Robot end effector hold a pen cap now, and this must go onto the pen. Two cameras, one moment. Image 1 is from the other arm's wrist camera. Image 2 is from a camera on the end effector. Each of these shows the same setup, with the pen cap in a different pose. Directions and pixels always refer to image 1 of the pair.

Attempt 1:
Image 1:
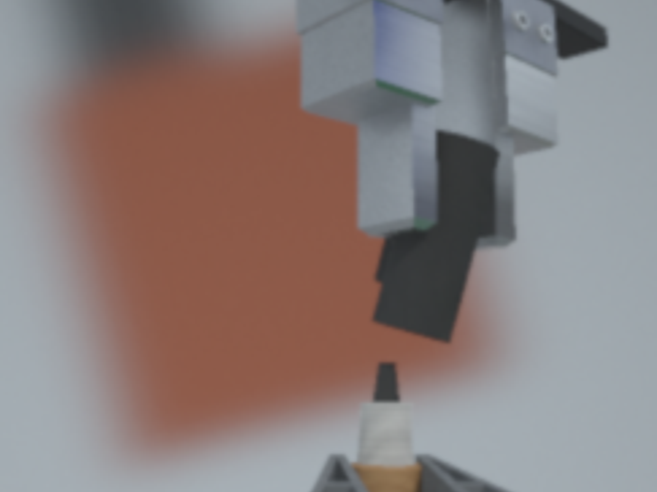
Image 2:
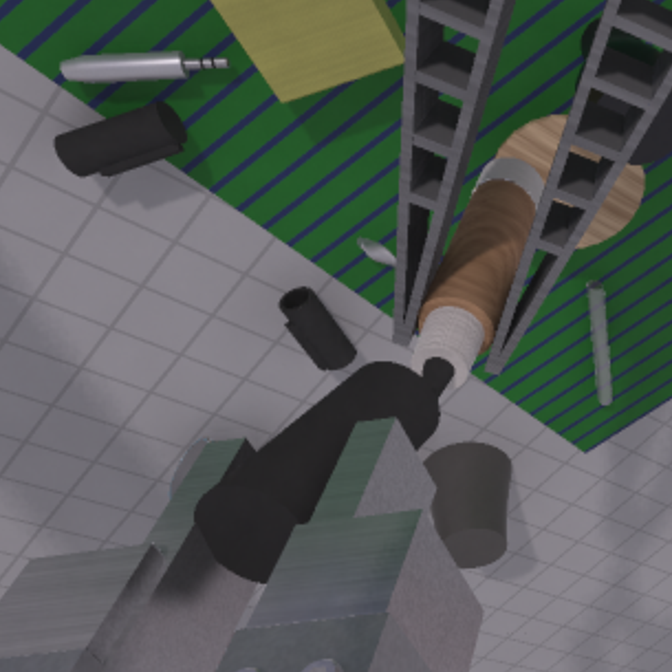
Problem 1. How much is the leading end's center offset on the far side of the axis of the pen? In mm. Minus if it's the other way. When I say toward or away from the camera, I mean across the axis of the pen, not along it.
-1.3

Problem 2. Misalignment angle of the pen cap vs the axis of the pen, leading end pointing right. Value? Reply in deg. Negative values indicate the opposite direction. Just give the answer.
-14.6

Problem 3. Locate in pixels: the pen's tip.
[387, 362]

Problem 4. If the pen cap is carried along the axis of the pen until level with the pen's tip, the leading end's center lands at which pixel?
[410, 362]

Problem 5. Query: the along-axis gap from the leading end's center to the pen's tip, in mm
5.6 mm

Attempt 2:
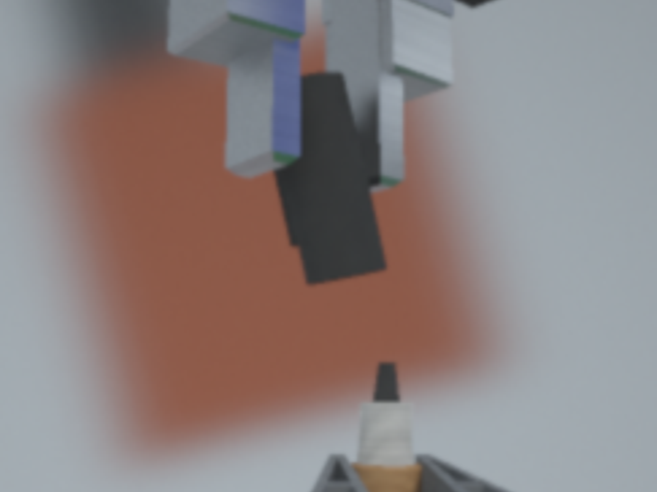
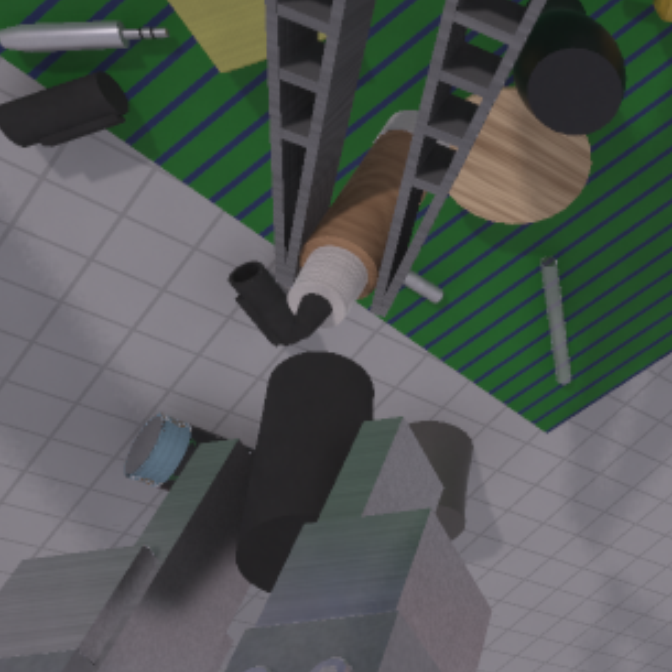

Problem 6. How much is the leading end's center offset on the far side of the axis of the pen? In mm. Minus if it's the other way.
-4.3

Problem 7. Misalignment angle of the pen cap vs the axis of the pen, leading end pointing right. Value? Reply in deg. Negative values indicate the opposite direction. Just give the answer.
12.2

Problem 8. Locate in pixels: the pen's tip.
[387, 362]

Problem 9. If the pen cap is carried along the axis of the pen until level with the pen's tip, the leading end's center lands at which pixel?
[346, 360]

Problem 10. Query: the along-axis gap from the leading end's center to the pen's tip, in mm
15.4 mm

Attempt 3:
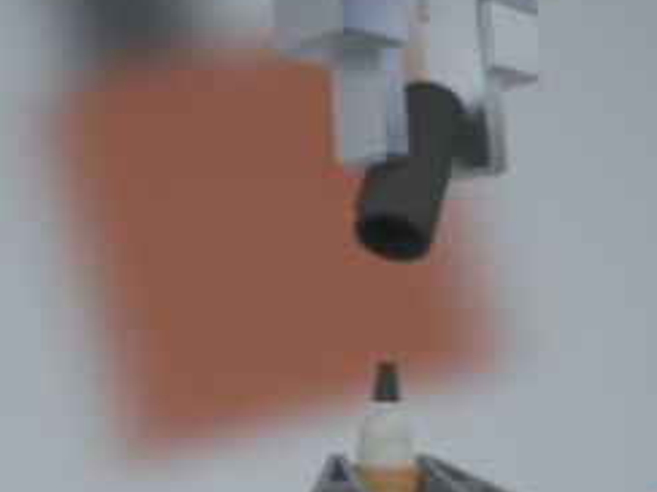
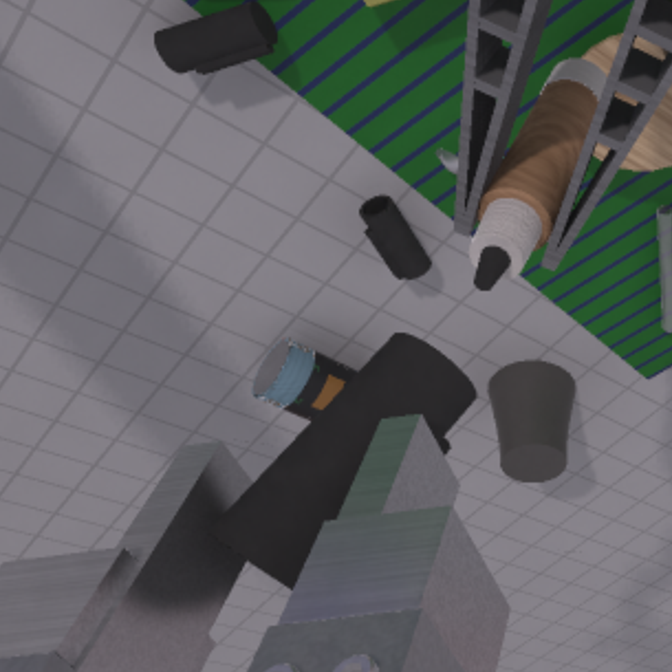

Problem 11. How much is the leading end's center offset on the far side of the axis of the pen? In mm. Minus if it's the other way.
-1.6

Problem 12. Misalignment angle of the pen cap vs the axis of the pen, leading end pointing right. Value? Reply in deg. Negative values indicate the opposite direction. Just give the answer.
-13.2

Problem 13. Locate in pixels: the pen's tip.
[387, 362]

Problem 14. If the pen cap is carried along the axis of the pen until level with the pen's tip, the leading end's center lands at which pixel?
[390, 361]

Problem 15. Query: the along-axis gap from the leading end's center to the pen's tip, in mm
23.4 mm

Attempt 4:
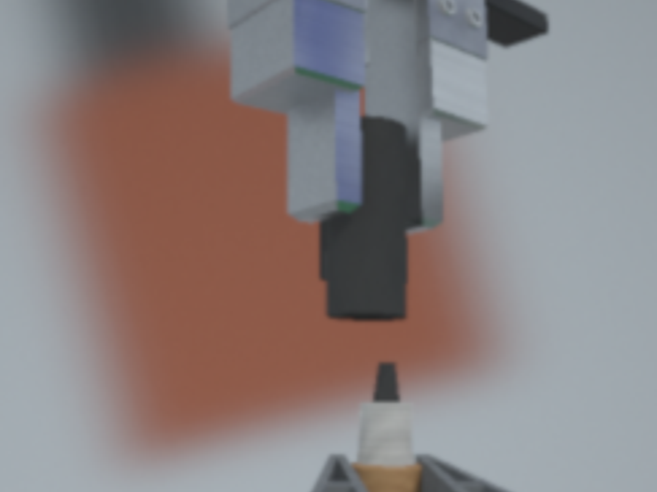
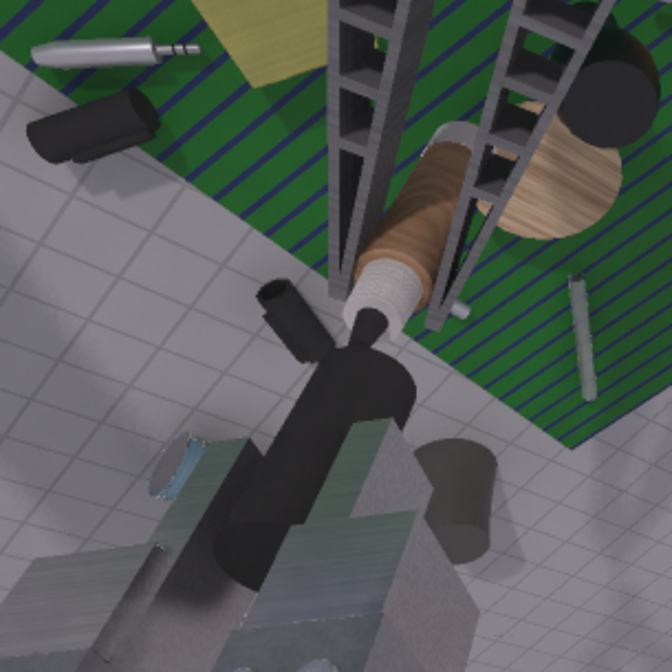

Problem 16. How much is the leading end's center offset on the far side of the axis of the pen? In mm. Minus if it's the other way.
-0.9

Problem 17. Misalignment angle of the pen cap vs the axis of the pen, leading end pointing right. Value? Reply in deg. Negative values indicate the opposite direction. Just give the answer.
0.0

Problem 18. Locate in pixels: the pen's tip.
[387, 362]

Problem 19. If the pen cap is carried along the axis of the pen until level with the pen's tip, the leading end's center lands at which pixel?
[366, 361]

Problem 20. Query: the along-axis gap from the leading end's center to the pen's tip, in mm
8.2 mm

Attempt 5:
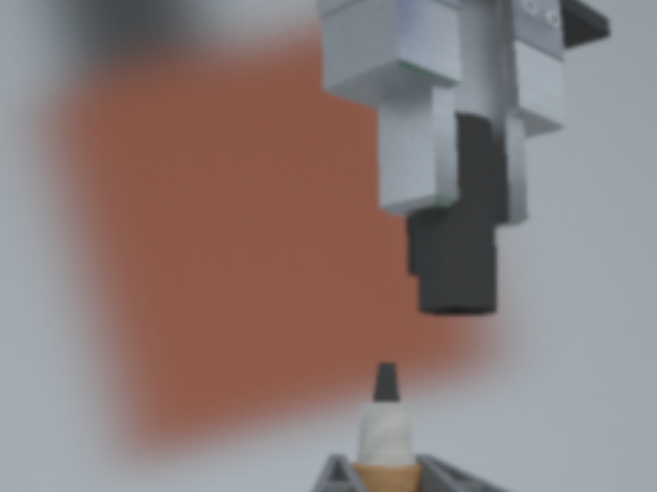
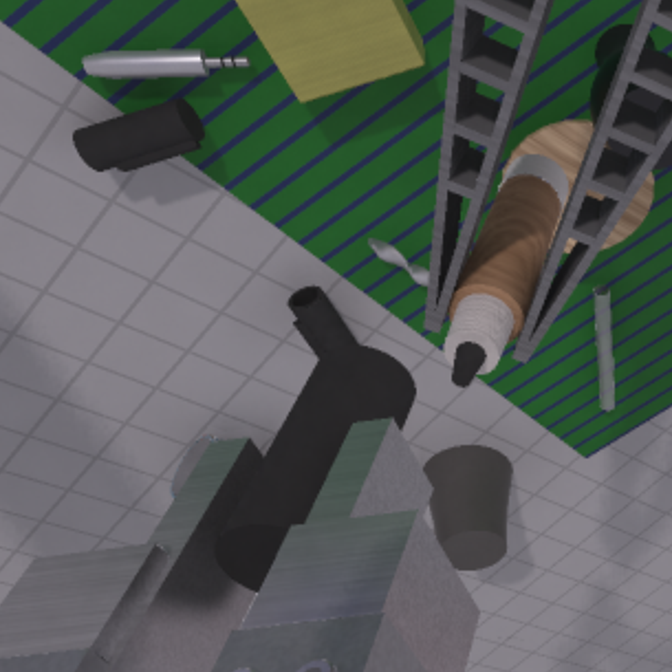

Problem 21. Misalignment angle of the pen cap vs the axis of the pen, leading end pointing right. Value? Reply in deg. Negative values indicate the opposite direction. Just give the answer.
0.8

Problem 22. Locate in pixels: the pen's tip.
[387, 362]

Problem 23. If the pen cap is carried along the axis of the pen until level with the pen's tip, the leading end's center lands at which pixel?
[457, 363]

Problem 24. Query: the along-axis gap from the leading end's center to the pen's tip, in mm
9.8 mm

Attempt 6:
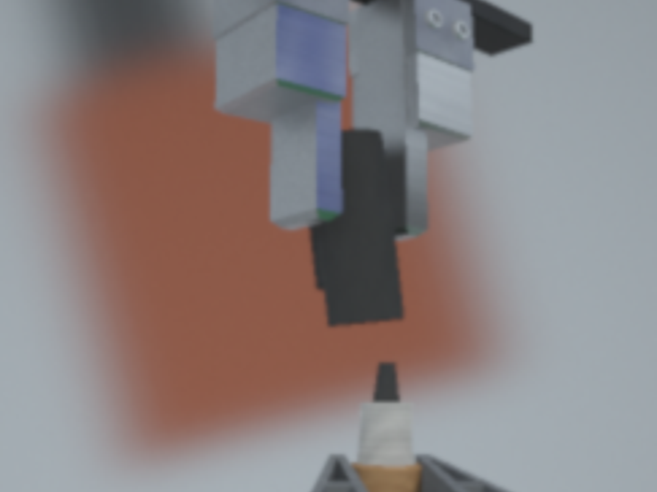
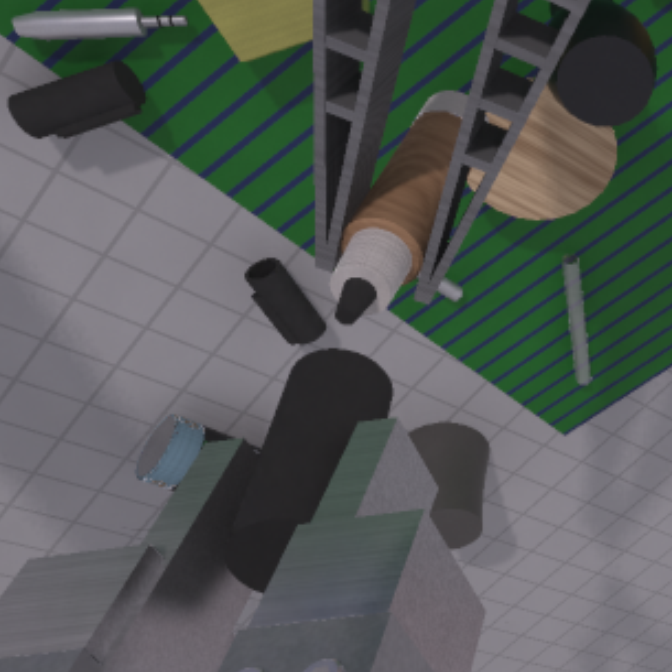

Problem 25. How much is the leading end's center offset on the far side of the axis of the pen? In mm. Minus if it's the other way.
6.8

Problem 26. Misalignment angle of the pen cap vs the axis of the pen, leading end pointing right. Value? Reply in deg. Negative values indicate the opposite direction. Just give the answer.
6.7

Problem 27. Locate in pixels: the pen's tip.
[387, 362]

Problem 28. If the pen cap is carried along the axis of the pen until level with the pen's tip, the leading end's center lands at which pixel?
[365, 363]

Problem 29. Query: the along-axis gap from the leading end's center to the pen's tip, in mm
7.9 mm
